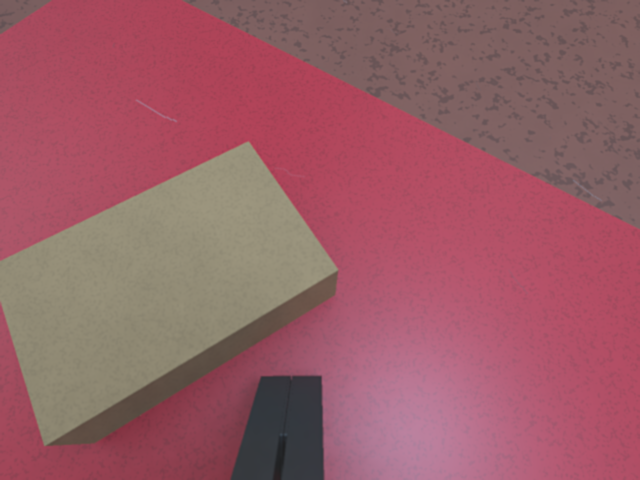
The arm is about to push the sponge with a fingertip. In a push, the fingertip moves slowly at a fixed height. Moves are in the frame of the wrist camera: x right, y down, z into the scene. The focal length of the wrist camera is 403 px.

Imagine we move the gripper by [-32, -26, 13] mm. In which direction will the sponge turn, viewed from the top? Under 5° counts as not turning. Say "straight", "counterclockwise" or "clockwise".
straight
